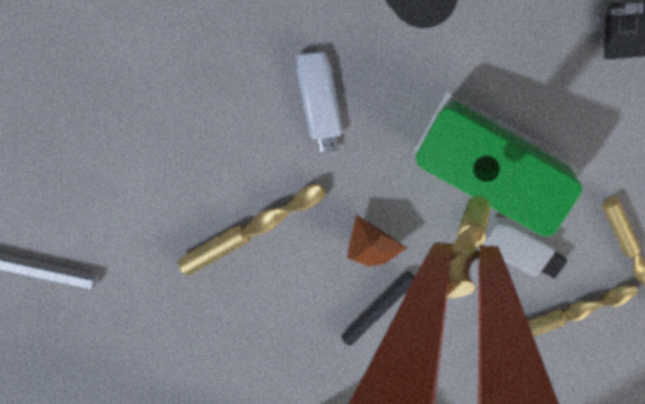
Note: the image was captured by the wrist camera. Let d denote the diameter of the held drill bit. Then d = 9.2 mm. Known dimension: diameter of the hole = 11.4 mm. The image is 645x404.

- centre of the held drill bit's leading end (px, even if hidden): [478, 207]
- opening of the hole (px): [486, 168]
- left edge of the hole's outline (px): [472, 168]
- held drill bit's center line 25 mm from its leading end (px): [472, 228]

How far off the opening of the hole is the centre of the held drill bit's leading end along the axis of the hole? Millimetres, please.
Hard to tell from nearly end-on: probably 8 to 33 mm. A side view would settle it.
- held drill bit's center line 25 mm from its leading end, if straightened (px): [476, 228]

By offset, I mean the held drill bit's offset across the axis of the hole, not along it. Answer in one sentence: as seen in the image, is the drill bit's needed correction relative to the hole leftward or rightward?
Its needed correction is rightward.

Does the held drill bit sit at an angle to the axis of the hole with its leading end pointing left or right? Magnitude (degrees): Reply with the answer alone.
3° right

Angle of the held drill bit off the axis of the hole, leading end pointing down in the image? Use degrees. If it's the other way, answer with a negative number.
0

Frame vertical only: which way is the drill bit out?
Toward the bottom

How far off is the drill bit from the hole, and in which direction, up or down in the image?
8.7 mm down
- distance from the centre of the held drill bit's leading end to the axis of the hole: 9.1 mm
